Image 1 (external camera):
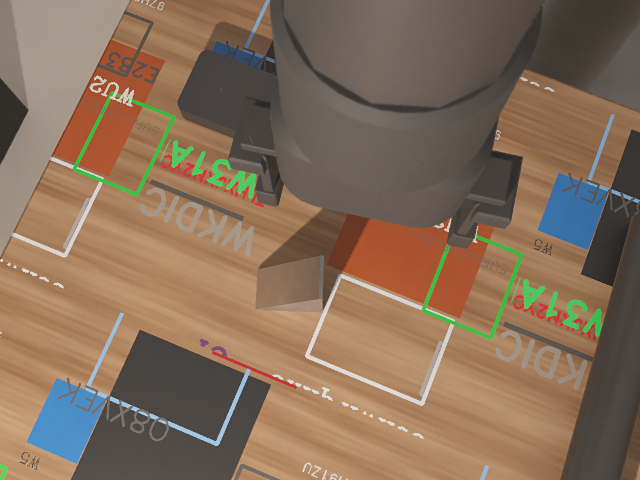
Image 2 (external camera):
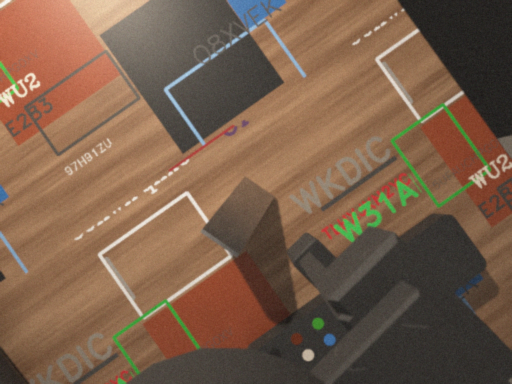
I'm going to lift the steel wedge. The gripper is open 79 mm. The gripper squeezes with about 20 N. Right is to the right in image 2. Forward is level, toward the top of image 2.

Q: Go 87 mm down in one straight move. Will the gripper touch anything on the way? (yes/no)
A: no
